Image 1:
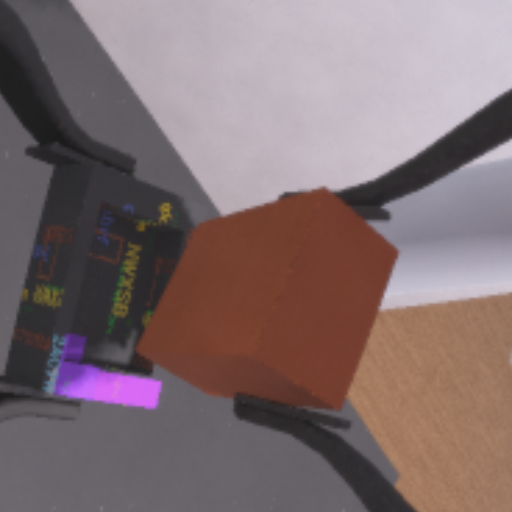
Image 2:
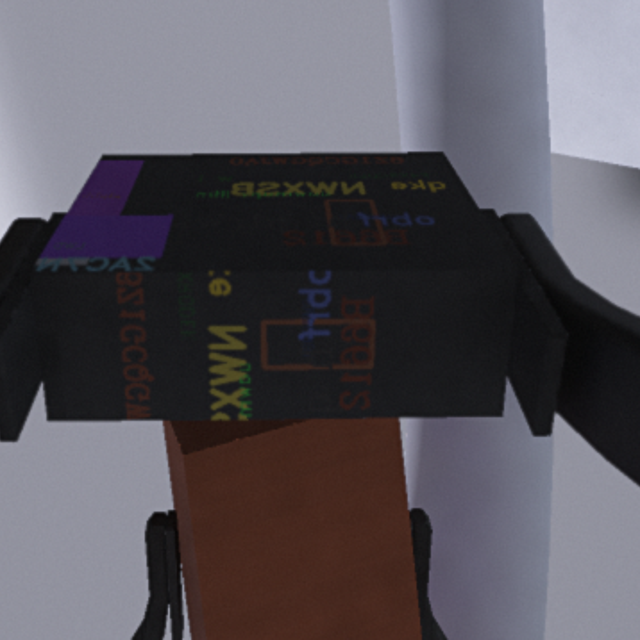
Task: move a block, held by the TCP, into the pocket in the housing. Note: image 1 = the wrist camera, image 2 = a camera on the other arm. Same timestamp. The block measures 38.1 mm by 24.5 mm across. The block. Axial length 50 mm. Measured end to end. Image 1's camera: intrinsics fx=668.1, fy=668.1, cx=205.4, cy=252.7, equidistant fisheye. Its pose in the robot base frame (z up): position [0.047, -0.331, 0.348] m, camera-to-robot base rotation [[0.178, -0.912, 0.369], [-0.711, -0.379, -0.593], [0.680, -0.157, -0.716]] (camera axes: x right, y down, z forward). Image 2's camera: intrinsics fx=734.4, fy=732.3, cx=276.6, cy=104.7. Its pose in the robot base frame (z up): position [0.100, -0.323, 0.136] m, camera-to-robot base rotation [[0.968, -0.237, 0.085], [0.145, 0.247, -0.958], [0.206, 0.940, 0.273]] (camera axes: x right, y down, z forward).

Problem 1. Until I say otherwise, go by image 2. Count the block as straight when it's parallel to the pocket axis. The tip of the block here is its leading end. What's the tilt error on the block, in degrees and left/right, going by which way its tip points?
5.9° left

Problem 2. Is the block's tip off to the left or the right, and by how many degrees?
The left, 5.9°

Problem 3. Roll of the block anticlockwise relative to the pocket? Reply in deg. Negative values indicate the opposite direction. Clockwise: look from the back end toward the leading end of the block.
-18.4

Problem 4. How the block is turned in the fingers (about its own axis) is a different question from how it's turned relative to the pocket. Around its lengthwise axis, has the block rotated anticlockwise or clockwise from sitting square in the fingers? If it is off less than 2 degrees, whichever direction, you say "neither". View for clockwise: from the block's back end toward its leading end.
clockwise

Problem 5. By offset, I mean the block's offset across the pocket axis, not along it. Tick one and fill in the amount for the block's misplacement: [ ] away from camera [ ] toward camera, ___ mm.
Away from camera, 11 mm

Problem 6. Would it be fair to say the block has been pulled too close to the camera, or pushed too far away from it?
pushed

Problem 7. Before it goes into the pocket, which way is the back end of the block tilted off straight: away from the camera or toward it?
The back end is tilted 12.3° toward the camera.
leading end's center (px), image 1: [204, 309]
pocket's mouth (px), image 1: [127, 292]
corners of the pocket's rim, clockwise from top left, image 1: [101, 201], [183, 231], [151, 376], [64, 361]
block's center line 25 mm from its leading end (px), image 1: [260, 304]
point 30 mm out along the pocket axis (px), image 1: [199, 303]
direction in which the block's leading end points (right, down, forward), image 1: [-0.52, 0.11, 0.85]
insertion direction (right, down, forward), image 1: [-0.66, -0.04, 0.75]
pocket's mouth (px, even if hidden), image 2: [273, 332]
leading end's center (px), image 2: [272, 392]
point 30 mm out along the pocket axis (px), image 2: [274, 482]
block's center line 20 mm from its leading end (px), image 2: [284, 496]
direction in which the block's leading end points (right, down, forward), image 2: [-0.11, -0.99, -0.08]
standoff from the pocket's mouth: 20 mm
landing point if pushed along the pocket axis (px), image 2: [271, 296]
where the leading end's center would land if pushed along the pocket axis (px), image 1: [157, 301]

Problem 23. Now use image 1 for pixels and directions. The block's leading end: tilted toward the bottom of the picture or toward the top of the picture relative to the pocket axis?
down

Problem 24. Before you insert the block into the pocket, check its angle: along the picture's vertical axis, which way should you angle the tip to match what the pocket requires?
Up
